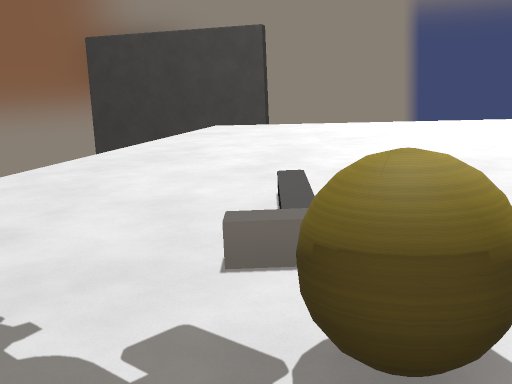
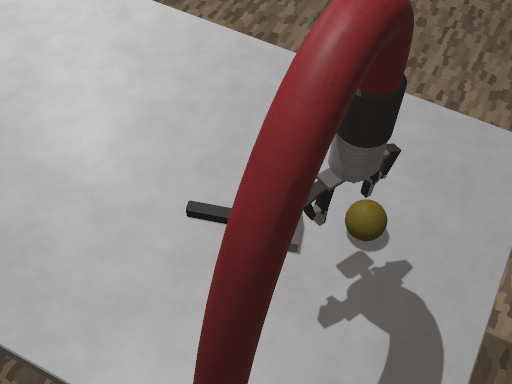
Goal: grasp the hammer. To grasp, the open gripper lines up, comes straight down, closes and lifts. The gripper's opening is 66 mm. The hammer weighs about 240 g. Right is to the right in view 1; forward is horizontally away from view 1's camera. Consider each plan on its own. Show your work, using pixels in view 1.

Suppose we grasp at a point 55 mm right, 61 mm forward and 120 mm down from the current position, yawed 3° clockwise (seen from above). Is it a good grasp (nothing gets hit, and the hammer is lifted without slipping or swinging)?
Open fingertips: [251, 189] and [363, 205]
Their height above the table: 27 mm
Way in: clear.
Between the pads: nothing. They close 6 mm short of it.
Answer: No.

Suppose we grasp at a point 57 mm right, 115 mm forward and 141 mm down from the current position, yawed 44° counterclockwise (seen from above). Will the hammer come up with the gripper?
Open fingertips: [238, 218] and [360, 212]
Their height above the table: 6 mm
Way in: clear.
The fingers overlap it by 9 mm from their tips.
Width at the pads: 18 mm
Once gripped, the pads press on it head-on.
Weight: about 240 g
Center of mass: [298, 231], 50 mm horizontally from the middle of where it's gripped
The pads can hold that.
Answer: Yes.
